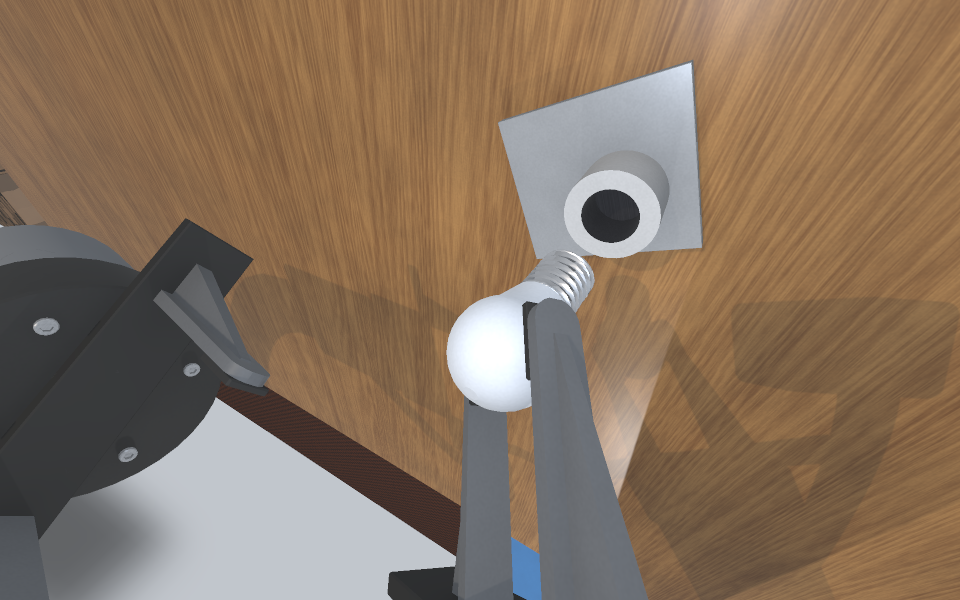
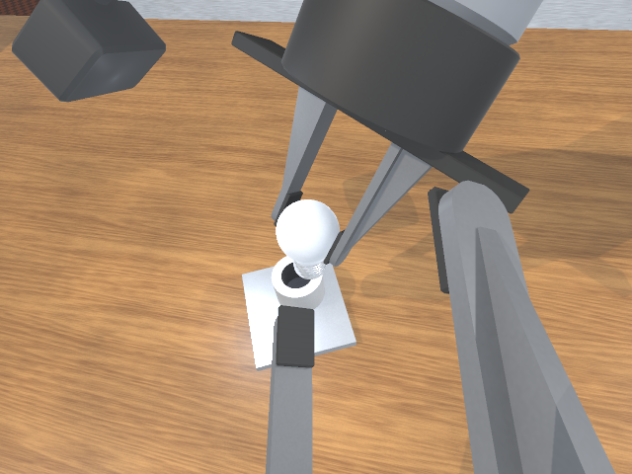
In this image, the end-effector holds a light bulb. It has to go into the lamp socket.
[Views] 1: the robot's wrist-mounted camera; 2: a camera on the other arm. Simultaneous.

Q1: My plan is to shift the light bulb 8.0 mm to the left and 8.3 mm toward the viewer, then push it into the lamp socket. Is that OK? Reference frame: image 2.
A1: No. That move goes the wrong way. Tilt the light bulb's rear end 3 deg to the left and 9 deg away from the viewer, pivoting on its leading end. Shift the light bulb 8.0 mm to the left and 8.3 mm away from the viewer. Then guide it straight in.
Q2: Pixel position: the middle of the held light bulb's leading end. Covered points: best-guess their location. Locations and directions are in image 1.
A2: [568, 272]
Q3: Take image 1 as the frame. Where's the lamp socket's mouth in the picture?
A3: [609, 217]
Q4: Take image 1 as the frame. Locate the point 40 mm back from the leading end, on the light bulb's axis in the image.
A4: [492, 366]
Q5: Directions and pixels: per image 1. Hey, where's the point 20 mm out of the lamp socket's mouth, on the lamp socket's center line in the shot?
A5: [591, 247]
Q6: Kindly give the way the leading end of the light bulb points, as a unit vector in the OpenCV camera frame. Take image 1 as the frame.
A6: [0.57, -0.59, 0.57]
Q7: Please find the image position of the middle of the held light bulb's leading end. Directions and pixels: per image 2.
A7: [310, 264]
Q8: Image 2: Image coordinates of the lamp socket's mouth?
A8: [296, 274]
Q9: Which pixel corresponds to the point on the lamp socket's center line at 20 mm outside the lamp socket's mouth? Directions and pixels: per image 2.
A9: [291, 254]
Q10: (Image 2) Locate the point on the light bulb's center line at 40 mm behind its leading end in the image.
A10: [307, 225]
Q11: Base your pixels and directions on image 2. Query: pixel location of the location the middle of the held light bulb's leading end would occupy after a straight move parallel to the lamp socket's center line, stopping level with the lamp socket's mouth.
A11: [313, 284]
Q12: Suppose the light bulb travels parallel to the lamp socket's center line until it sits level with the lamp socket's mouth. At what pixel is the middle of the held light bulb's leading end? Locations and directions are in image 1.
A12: [586, 242]
